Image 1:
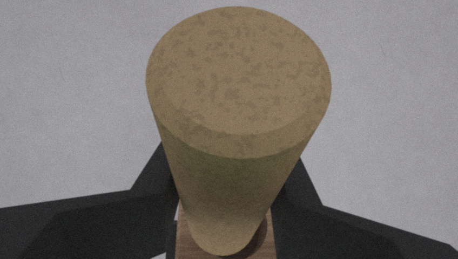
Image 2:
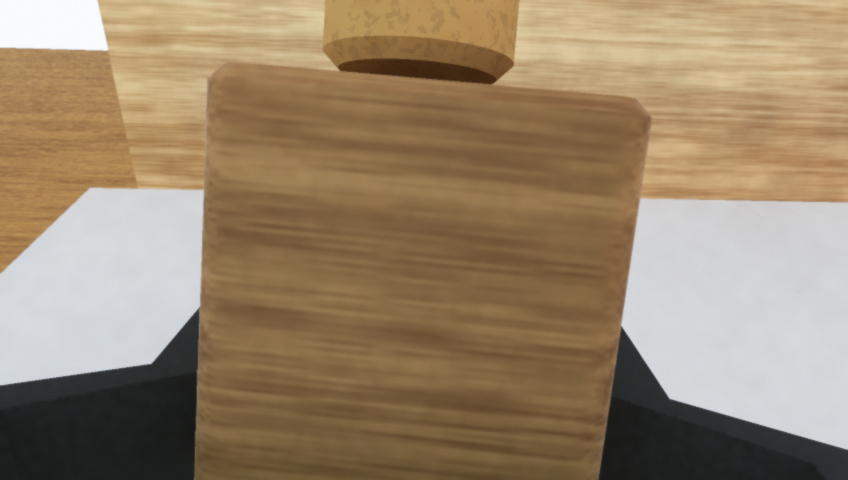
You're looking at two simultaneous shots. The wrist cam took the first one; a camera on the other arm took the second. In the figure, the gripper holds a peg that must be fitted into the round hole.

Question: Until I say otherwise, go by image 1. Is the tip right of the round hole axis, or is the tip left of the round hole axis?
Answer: Left
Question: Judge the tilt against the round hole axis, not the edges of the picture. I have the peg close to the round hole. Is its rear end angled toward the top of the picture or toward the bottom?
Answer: Top
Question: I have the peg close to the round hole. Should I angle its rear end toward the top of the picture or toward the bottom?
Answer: Bottom
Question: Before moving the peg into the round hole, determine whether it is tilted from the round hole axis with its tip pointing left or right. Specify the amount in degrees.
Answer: Right, 1 degree
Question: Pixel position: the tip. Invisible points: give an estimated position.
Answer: [222, 221]
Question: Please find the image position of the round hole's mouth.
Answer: [233, 223]
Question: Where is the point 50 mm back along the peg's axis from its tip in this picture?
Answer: [227, 174]
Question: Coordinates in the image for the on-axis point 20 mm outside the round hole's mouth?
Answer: [238, 214]
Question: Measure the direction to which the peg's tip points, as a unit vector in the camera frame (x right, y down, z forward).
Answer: [-0.04, 0.47, 0.88]
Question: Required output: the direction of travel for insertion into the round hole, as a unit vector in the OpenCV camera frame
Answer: [-0.06, 0.41, 0.91]
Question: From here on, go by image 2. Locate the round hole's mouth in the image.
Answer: [449, 101]
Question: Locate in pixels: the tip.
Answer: [417, 75]
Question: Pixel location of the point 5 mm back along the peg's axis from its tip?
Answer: [420, 35]
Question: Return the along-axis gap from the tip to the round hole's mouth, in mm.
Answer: 2.9 mm
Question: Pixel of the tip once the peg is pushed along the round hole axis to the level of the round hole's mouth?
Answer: [415, 98]
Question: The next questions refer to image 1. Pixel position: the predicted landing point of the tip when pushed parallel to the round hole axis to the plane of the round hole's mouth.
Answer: [221, 222]
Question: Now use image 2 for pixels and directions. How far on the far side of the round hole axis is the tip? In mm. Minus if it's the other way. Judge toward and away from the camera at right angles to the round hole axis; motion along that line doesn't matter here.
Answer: 0.6
